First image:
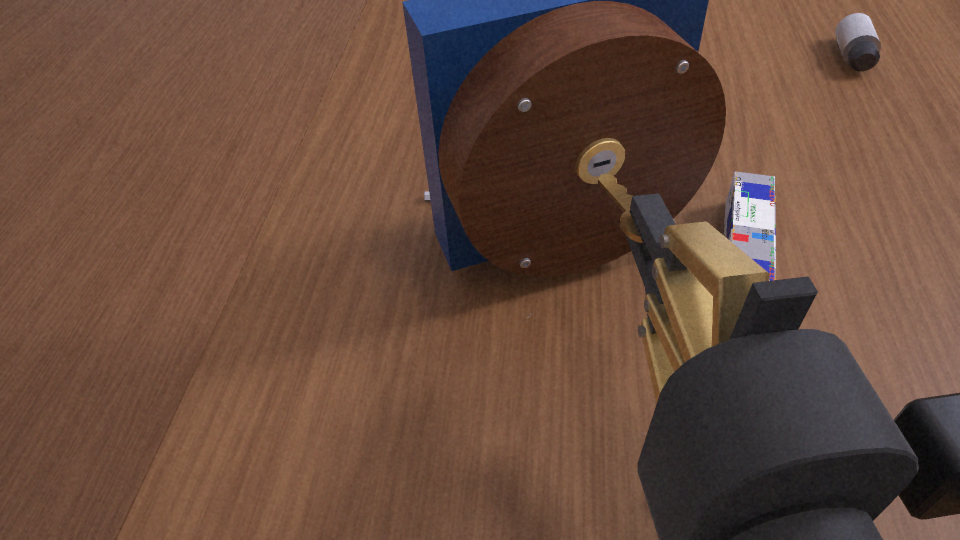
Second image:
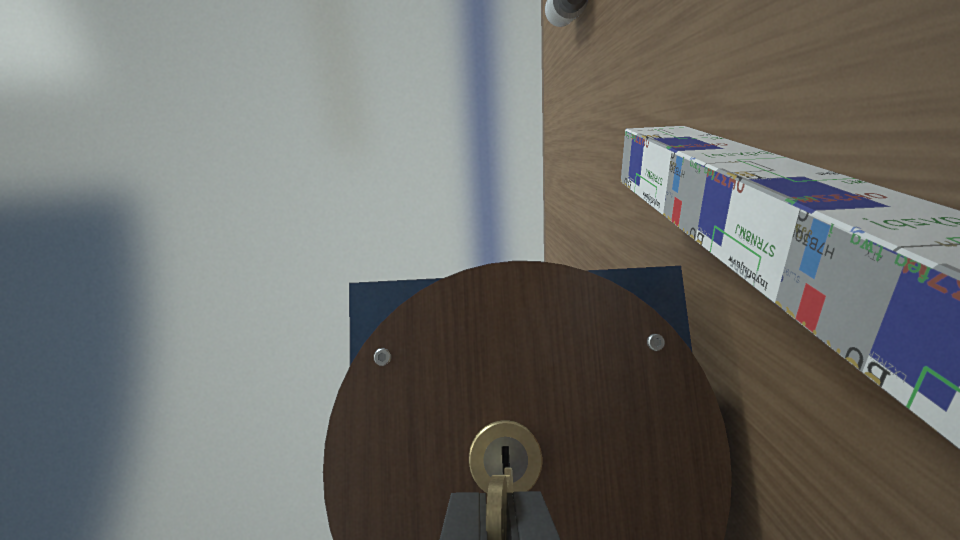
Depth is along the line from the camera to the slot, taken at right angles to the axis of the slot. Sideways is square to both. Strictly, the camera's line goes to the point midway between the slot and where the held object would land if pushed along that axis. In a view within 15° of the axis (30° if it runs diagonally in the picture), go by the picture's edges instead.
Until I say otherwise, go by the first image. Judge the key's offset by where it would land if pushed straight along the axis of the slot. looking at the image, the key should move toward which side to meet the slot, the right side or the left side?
the right side
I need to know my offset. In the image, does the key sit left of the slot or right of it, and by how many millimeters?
Left of it, 3 mm
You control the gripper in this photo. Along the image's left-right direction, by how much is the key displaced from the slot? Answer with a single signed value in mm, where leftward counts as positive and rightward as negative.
+3 mm
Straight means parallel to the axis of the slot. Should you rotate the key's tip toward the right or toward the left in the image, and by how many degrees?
Toward the right, 4°
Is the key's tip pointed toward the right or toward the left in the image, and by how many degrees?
Toward the left, 4°
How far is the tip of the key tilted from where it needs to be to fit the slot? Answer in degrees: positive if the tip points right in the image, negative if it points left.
-4°
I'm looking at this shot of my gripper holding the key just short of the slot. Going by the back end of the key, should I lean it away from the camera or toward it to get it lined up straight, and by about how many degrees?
Away from the camera, 6°
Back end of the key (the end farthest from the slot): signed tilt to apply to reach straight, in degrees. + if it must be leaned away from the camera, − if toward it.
6°
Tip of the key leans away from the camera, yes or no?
Yes
